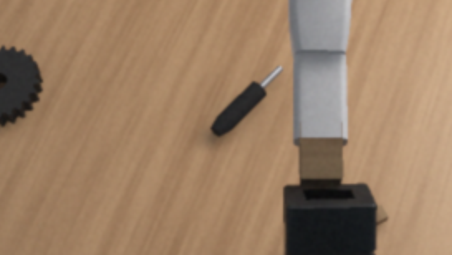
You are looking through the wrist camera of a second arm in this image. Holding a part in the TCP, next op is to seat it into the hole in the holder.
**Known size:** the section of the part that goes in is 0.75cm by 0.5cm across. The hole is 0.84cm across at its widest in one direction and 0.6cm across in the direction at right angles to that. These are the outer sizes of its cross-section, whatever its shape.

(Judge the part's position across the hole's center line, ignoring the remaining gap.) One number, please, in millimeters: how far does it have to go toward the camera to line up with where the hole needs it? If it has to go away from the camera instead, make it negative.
+2 mm
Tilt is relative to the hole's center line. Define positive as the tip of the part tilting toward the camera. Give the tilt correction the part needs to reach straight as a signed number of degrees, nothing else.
-33
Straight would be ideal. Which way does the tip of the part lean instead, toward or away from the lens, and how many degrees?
Toward the lens, 33°
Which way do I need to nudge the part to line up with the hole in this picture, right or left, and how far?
Right, 1 mm
